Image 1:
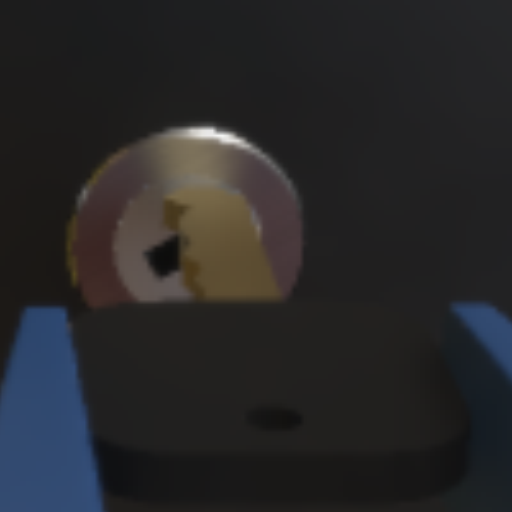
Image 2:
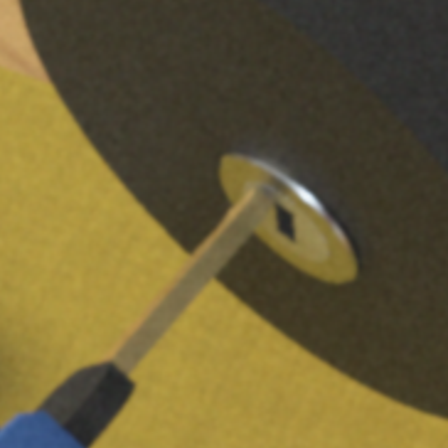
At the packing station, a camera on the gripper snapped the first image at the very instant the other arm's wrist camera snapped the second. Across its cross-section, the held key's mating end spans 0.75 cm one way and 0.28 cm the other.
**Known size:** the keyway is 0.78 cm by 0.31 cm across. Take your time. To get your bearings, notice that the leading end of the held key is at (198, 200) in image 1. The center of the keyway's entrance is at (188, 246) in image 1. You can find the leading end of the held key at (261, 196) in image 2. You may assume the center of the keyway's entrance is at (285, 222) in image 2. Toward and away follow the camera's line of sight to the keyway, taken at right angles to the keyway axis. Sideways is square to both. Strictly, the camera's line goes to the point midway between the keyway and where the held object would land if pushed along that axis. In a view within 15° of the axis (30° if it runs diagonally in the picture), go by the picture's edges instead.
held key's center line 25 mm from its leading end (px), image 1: (229, 302)
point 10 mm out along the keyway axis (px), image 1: (199, 282)
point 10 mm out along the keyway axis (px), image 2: (233, 279)
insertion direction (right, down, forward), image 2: [0.61, -0.73, 0.32]
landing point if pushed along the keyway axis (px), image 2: (262, 195)
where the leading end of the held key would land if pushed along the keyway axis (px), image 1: (198, 200)
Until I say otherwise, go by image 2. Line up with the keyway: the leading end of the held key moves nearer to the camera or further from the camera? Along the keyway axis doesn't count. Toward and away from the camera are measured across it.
further
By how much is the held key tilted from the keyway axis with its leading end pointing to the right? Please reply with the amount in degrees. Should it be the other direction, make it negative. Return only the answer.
-2
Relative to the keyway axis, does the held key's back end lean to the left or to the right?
right
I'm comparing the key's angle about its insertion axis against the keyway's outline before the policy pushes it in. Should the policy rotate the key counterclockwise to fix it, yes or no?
Yes.
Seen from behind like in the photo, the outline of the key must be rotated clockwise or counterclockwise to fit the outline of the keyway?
counterclockwise
